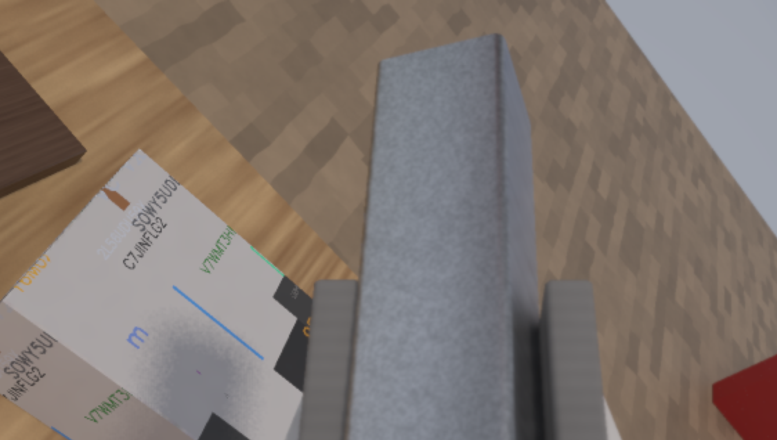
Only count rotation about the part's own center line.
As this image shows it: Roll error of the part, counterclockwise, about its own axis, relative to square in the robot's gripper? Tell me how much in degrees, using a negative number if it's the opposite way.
17
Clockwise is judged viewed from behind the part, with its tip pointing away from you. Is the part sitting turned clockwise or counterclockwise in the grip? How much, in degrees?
counterclockwise, 17°
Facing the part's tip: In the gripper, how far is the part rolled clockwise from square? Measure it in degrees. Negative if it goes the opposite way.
17
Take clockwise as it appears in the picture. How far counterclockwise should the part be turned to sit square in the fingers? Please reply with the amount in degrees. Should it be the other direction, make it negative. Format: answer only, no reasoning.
-17
